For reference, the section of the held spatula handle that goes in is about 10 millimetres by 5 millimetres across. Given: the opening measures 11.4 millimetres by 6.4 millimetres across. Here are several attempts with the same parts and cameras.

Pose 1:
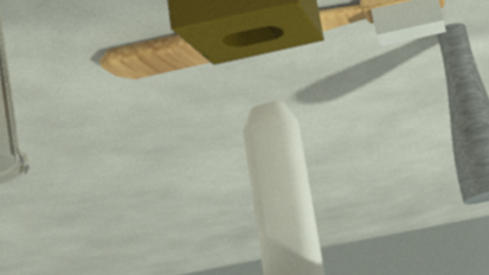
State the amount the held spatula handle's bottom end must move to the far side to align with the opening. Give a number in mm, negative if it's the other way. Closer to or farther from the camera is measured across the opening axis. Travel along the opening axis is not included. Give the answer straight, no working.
2
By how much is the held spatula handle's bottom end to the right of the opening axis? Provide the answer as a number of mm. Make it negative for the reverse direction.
1

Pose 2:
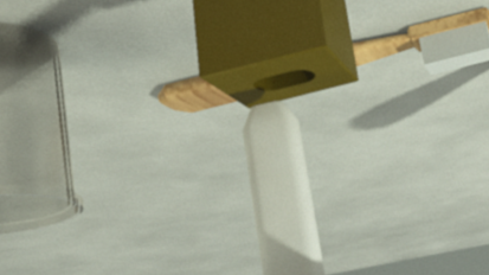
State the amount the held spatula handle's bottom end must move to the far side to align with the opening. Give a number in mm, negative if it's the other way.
-1
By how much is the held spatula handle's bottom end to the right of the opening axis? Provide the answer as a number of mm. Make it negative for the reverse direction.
-4

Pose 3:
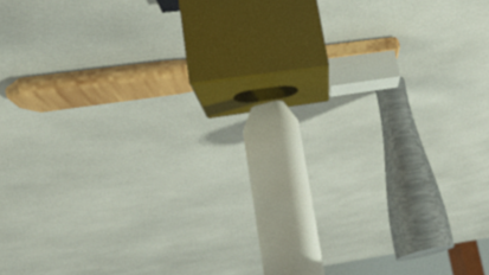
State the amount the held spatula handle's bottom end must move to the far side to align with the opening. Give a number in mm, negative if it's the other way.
0
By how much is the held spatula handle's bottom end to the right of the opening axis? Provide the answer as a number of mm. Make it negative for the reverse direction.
0

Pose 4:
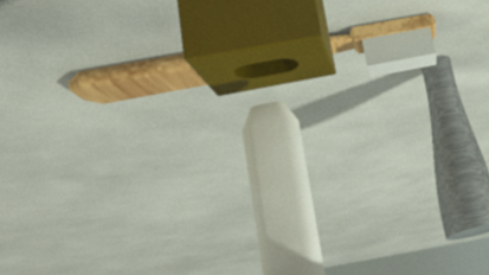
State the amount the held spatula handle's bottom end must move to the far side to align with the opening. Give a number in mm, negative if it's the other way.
-2
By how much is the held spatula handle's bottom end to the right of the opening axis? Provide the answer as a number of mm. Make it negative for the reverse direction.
-1

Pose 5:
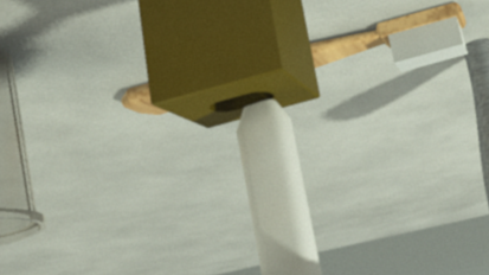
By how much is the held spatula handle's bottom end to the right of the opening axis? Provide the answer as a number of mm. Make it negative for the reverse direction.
3
